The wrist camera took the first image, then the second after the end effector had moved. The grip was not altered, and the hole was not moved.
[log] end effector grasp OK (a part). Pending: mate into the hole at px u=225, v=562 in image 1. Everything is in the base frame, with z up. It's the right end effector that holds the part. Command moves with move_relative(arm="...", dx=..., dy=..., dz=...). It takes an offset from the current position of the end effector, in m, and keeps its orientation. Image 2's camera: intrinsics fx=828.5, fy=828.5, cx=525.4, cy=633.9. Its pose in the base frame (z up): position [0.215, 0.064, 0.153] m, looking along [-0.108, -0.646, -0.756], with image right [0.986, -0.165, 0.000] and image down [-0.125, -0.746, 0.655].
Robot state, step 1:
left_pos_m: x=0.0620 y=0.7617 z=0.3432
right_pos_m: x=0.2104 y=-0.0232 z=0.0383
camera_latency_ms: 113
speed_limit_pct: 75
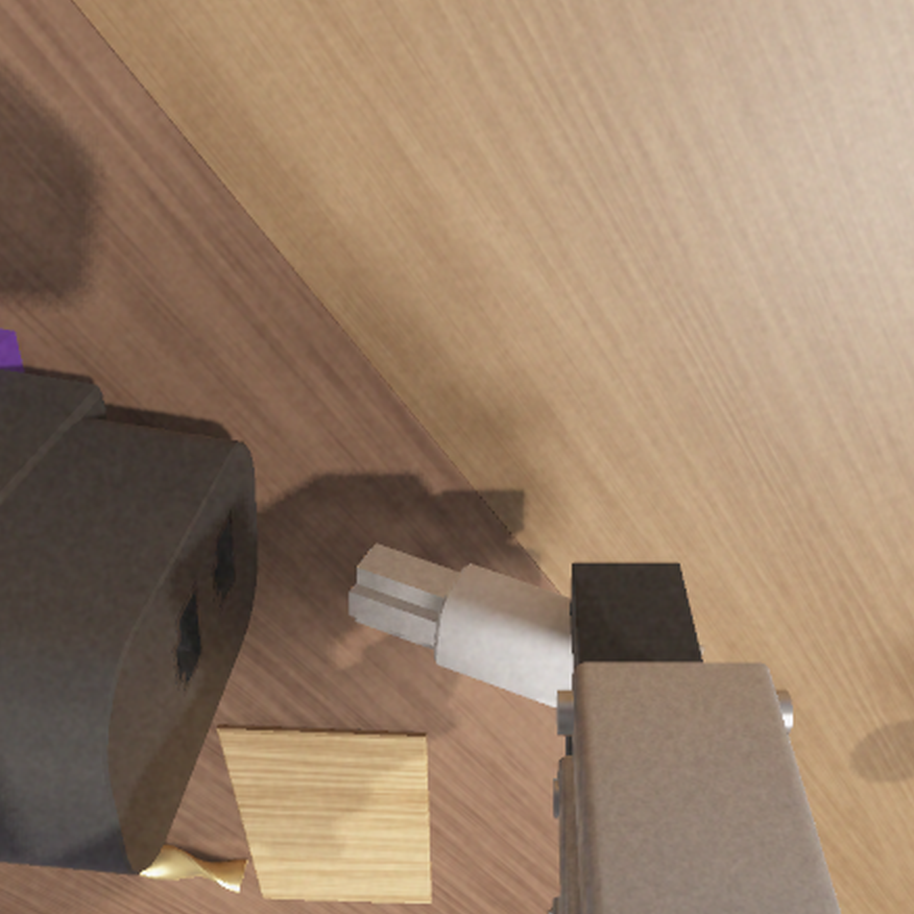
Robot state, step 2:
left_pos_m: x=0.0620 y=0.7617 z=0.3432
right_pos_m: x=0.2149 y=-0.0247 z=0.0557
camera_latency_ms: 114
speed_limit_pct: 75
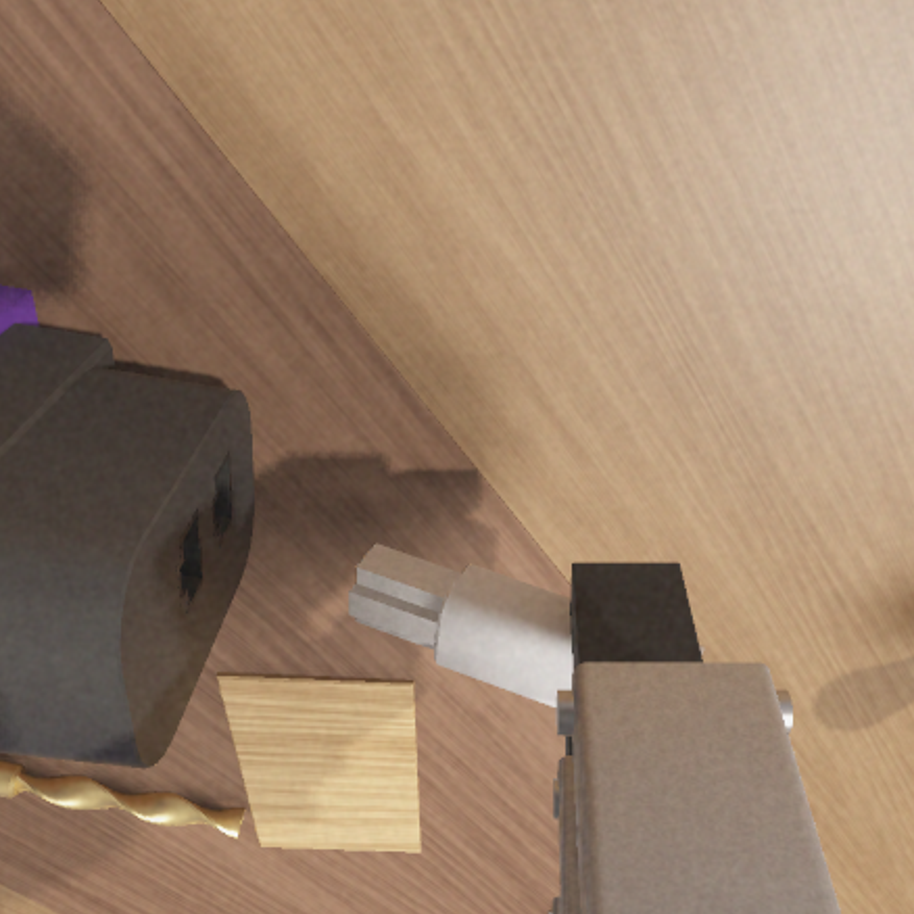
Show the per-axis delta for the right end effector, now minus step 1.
x=0.0045 y=-0.0015 z=0.0174
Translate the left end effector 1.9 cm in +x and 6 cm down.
move_relative(arm="left", dx=0.0190, dy=0.0000, dz=-0.0600)
